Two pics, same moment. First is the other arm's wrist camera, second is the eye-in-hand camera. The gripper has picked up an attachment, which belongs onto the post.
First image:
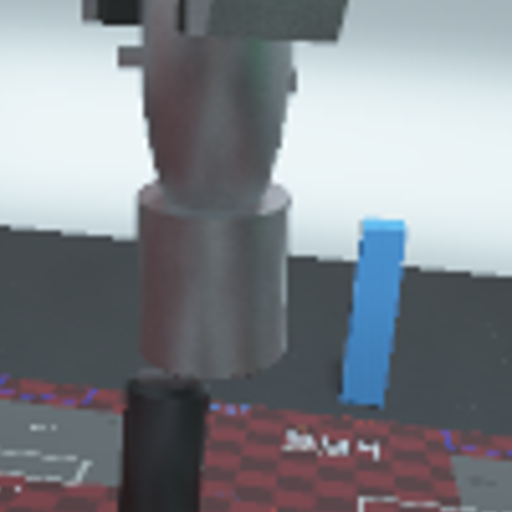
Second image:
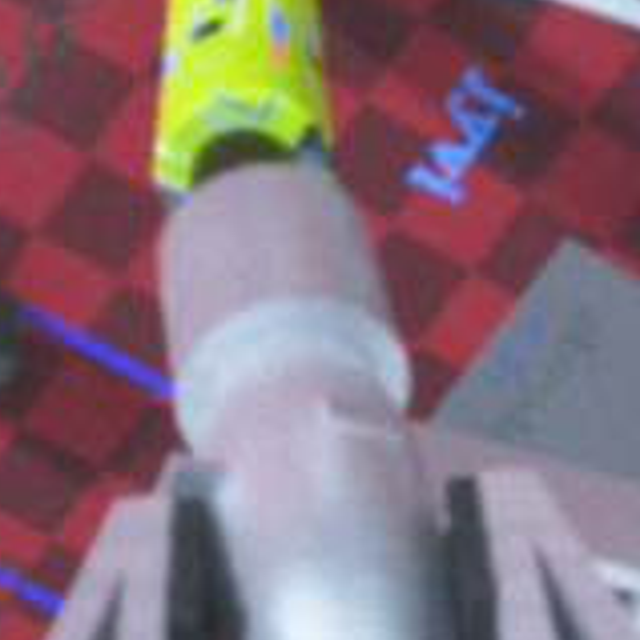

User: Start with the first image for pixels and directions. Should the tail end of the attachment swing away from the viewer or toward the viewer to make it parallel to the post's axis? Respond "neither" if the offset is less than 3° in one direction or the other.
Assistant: Away
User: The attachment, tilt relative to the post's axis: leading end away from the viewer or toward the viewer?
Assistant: Away
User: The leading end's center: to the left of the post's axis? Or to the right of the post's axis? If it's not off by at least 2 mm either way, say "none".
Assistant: Right
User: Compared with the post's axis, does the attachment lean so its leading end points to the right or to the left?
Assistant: Right
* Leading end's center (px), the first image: [210, 348]
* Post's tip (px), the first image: [168, 377]
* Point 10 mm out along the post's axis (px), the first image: [174, 306]
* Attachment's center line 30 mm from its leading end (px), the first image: [214, 129]
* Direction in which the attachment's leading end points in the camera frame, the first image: [0.01, 0.90, 0.45]
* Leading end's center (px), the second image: [264, 252]
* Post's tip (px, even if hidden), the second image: [244, 279]
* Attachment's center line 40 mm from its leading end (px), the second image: [323, 540]
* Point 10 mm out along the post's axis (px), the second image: [243, 328]
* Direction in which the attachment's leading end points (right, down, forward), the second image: [-0.17, -0.43, 0.89]
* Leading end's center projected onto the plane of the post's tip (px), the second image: [263, 231]
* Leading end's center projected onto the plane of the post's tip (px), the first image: [207, 379]
